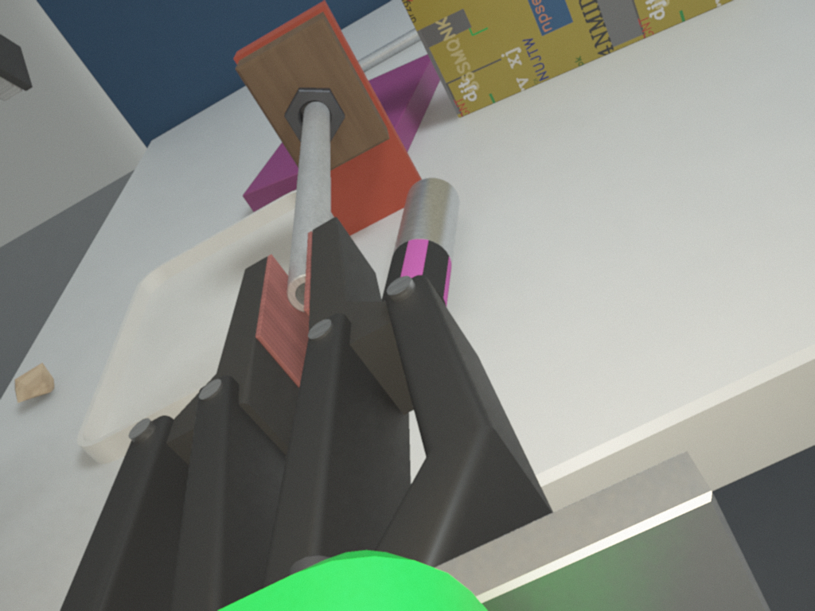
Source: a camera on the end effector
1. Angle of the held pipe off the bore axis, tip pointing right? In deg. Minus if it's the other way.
0
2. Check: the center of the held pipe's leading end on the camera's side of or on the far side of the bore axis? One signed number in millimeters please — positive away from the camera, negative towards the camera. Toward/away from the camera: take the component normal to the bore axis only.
-1
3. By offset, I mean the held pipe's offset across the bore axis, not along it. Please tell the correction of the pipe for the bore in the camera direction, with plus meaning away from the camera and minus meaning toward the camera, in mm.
+1 mm
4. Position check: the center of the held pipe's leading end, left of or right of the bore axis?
right
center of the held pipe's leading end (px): (316, 114)
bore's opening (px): (314, 117)
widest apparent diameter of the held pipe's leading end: 26 px
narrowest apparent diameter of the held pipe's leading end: 25 px
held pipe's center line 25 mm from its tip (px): (315, 134)
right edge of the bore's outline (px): (329, 118)
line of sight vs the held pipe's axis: 16°
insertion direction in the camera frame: [-0.09, -0.51, 0.85]
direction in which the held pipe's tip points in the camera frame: [-0.09, -0.51, 0.85]
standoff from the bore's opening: 0 mm
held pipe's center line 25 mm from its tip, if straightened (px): (315, 134)
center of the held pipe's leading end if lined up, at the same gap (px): (314, 117)
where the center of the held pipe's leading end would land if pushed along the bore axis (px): (316, 114)
